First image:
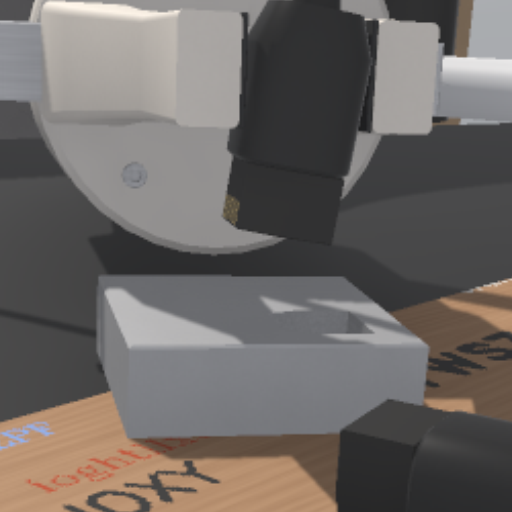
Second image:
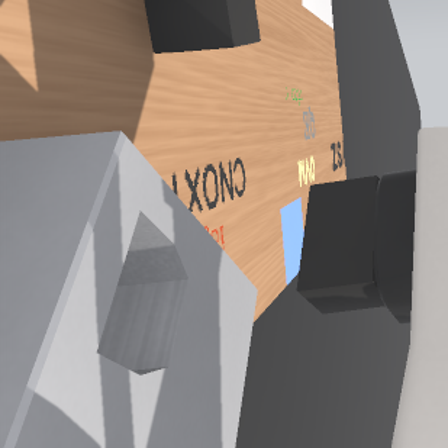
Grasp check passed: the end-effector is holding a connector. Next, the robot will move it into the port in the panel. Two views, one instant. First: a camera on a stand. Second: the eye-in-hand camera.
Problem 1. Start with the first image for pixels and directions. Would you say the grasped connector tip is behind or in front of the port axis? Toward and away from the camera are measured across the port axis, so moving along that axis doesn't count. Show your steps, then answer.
The first image: tip at [273, 230], port at [318, 321]
The second image: tip at [322, 256], port at [152, 300]
Let g be the gap along the axis, d the offset away from the first image's camera, and s the offset to the right in the first image
s ≈ -8.3 mm
In the first image it looks 13.7 mm out along the axis: 0.97 g + 0.25 d + 0.01 s = 13.7
In the second image it looks -3.6 mm across the axis (down is positive): 0.79 d - 0.61 s = -3.6
Solving: g = 17.0 mm, d = -11.0 mm
Answer: In front

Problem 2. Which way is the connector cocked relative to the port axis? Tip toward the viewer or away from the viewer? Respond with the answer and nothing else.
Toward

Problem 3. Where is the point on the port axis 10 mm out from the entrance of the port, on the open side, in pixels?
[323, 263]

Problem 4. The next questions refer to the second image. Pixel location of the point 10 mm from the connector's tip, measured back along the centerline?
[390, 247]

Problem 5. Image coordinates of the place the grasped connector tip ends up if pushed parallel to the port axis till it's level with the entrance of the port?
[202, 268]

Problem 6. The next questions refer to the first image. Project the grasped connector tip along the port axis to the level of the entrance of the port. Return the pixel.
[267, 335]
